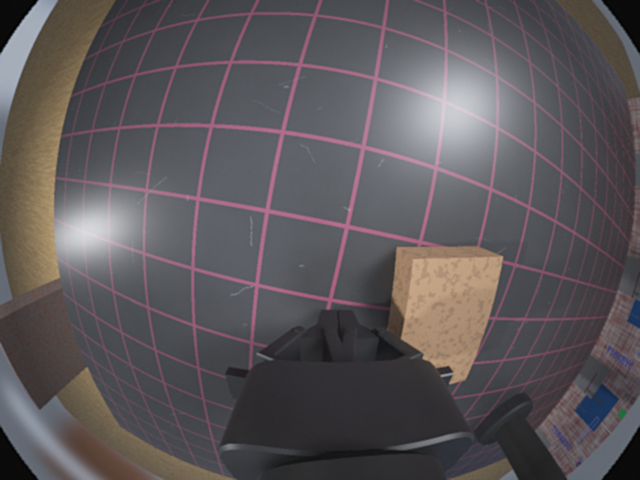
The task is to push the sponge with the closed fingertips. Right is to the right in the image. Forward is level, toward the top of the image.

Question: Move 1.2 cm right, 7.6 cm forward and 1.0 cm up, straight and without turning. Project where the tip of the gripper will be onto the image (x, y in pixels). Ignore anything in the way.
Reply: (365, 193)

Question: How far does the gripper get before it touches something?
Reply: All the way
